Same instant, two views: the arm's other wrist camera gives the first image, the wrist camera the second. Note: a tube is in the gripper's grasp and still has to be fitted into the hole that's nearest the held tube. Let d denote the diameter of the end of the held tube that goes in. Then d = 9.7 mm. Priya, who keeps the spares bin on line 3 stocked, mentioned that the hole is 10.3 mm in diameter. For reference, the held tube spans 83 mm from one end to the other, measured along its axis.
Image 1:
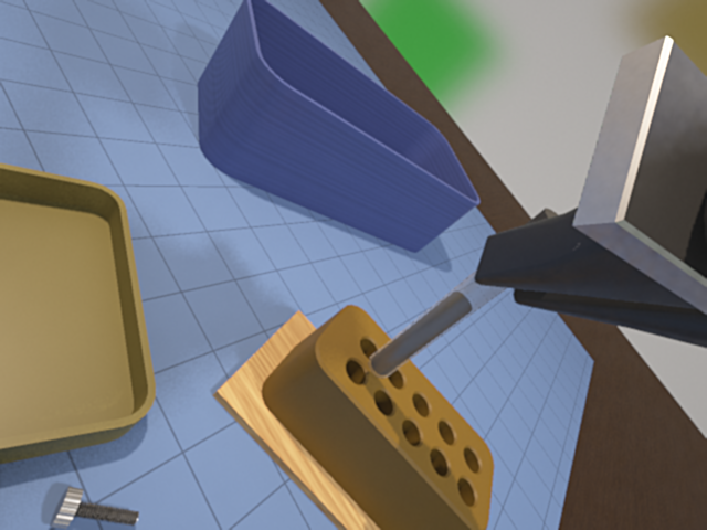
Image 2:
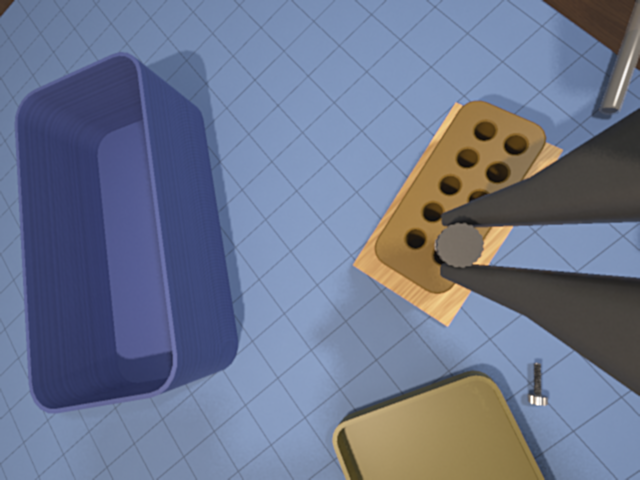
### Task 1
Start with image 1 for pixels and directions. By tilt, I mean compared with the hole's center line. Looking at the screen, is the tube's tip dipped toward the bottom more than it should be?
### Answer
Yes

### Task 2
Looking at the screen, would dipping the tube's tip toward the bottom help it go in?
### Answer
No

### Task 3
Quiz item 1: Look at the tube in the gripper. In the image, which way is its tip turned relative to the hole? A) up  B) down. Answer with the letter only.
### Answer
B

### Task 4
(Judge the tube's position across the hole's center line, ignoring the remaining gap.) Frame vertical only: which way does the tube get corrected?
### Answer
Toward the top

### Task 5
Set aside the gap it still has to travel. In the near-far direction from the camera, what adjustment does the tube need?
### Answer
Move it nearer the camera.

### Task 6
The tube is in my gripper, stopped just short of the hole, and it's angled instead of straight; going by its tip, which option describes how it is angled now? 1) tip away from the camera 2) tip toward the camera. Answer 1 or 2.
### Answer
1

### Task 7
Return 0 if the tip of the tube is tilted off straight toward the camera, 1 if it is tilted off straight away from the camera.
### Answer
1
